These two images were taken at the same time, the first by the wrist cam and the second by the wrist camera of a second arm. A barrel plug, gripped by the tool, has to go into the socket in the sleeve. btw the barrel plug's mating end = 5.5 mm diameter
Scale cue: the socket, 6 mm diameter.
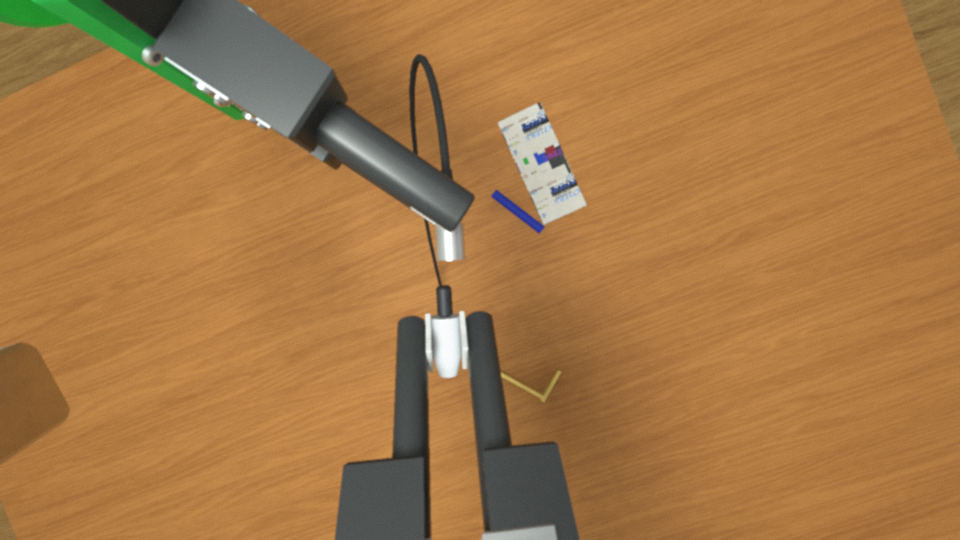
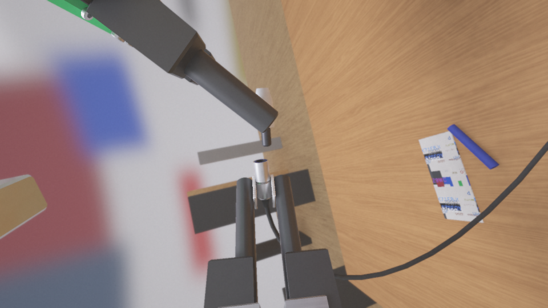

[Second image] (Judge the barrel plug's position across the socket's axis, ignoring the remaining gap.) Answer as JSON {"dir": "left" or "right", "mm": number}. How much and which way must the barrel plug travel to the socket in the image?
{"dir": "left", "mm": 4.6}

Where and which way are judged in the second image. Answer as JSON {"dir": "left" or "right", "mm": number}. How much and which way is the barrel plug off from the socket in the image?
{"dir": "right", "mm": 4.6}
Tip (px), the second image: (266, 145)
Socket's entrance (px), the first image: (451, 259)
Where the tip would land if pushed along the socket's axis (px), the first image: (442, 259)
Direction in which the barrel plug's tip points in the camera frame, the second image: [0.07, 0.97, 0.23]
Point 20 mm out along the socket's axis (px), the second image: (256, 127)
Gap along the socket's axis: 9.2 mm
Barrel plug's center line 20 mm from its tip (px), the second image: (264, 111)

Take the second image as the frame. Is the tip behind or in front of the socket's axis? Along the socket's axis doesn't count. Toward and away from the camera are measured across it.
In front

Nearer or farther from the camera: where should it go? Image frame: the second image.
farther
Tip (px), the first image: (443, 285)
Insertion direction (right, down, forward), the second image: [0.10, 0.97, 0.23]
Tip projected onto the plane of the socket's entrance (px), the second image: (268, 161)
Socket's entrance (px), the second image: (260, 160)
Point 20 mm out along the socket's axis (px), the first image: (454, 317)

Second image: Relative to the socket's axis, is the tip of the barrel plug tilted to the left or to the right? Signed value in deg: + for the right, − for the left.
-2

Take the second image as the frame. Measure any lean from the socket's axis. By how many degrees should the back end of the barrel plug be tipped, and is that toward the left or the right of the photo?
2°, toward the left.

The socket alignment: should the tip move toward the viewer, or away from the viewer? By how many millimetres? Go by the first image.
4.4 mm toward

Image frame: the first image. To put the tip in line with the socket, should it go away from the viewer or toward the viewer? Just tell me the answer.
Toward
